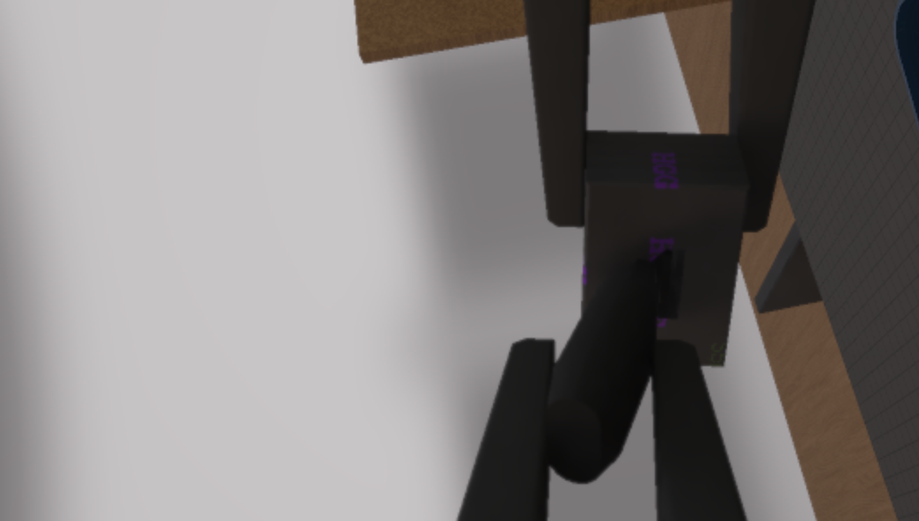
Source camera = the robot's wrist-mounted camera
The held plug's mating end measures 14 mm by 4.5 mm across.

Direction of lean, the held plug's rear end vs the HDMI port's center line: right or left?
Left

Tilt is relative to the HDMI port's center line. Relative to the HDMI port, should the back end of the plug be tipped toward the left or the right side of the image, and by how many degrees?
Toward the right side, 16.9 degrees

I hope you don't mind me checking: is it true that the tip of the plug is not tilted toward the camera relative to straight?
Yes

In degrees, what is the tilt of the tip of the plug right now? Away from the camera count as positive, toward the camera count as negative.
+7.2°

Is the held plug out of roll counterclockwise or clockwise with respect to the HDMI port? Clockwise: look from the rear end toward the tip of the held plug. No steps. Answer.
Counterclockwise

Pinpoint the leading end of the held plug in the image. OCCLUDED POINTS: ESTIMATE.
[640, 295]

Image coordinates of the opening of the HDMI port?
[666, 284]

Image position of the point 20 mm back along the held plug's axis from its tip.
[604, 374]

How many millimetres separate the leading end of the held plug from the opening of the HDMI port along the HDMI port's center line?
2 mm

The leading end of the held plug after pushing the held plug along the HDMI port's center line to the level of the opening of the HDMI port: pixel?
[640, 287]

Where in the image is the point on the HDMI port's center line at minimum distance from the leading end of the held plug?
[666, 292]
